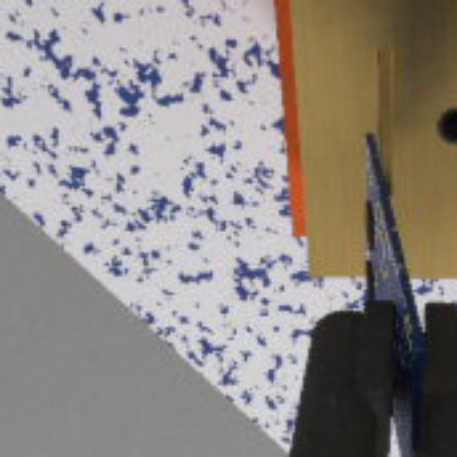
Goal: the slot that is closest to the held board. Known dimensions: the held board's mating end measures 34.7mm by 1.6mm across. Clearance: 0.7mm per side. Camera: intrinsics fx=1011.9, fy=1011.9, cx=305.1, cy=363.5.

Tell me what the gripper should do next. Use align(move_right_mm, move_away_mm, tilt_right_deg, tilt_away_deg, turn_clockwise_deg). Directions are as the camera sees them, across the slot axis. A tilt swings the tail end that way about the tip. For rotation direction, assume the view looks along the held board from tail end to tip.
align(1.2, -1.8, -11, -3, -1)
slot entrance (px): (385, 126)
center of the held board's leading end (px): (368, 208)
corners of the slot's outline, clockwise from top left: (377, 51), (390, 51), (392, 195), (380, 195)
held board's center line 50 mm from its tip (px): (403, 367)
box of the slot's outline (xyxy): [377, 51, 392, 195]
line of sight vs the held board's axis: 33 degrees
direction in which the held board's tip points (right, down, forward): [-0.07, -0.66, 0.75]
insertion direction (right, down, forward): [0.12, -0.60, 0.79]
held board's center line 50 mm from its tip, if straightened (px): (348, 351)
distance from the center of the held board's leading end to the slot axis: 2.1 mm
